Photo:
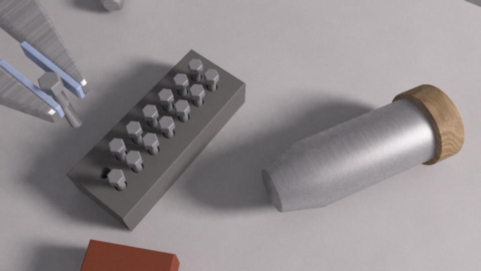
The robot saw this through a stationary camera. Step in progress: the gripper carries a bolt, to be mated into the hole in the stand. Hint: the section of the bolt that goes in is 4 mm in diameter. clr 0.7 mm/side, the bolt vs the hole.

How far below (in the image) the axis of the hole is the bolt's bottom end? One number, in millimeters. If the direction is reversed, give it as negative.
-0.4

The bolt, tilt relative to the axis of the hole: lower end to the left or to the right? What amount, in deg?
0°
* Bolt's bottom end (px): [76, 123]
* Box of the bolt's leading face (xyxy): [70, 118, 81, 128]
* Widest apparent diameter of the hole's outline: 13 px
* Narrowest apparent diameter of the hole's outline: 11 px
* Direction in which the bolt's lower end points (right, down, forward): [-0.01, 0.46, 0.89]
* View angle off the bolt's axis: 34°
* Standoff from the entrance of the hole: 44.2 mm
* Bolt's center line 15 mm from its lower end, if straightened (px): [62, 101]
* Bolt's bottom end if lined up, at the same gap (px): [74, 124]
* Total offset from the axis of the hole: 0.7 mm
